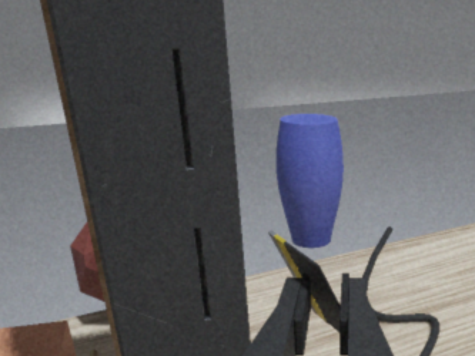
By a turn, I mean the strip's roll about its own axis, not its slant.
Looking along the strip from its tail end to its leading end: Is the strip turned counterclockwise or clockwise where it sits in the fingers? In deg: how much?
25 degrees counterclockwise
